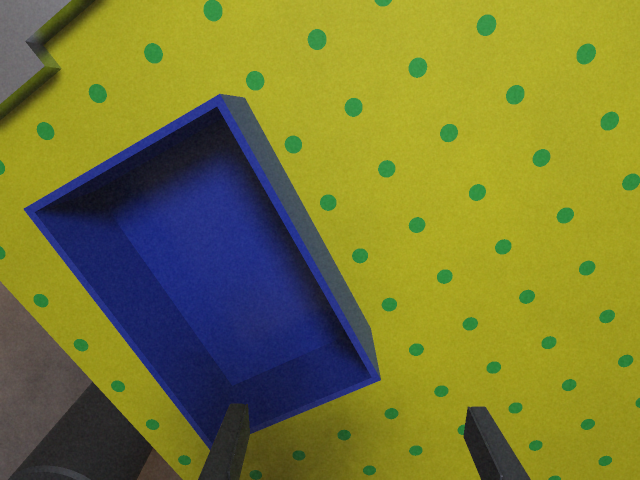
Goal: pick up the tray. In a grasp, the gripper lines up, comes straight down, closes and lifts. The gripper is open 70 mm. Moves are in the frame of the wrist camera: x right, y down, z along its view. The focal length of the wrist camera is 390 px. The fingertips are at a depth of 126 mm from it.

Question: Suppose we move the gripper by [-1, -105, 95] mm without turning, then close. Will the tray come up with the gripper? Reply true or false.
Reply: false

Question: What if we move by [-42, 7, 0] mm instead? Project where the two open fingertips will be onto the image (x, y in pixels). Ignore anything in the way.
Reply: [119, 439] and [334, 442]

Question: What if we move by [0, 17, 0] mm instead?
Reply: [249, 470] and [465, 474]

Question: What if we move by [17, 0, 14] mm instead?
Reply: [303, 401] and [498, 403]

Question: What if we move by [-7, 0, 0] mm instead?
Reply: [228, 419] and [444, 421]

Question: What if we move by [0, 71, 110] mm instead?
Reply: [282, 452] and [397, 453]

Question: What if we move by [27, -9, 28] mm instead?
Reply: [329, 362] and [506, 364]

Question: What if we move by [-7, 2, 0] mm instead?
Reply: [229, 424] and [445, 427]
